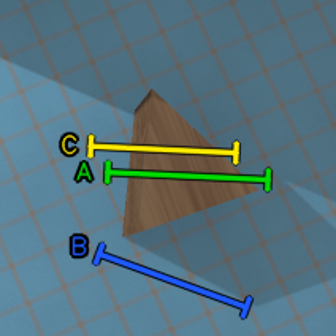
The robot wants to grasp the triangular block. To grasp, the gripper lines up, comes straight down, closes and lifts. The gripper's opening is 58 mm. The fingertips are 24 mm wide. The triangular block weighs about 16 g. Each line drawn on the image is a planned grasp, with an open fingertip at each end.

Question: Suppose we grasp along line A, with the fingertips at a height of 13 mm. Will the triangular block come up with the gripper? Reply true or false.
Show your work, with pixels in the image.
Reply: Open fingertips: (107, 172) and (268, 179)
Way in: clear.
The fingers overlap it by 14 mm from their tips.
Width at the pads: 39 mm
Once gripped, the pads press on it head-on.
Weight: about 16 g
Center of mass: (171, 176), 4 mm horizontally from the middle of where it's gripped
The pads can hold that.
Answer: true
